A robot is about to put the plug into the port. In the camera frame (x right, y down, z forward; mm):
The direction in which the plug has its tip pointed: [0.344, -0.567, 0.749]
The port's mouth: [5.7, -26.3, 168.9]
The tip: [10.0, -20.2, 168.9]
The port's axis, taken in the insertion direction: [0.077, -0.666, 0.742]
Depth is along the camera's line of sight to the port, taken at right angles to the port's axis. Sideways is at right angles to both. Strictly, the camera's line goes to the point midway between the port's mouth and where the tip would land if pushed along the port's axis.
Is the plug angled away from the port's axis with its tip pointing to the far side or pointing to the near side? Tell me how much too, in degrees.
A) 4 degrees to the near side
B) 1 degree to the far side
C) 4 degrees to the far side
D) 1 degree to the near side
C

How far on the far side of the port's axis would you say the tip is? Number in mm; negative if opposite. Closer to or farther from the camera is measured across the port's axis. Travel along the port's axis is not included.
4.4

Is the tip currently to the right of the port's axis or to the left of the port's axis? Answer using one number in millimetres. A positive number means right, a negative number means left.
4.8

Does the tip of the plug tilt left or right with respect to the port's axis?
right
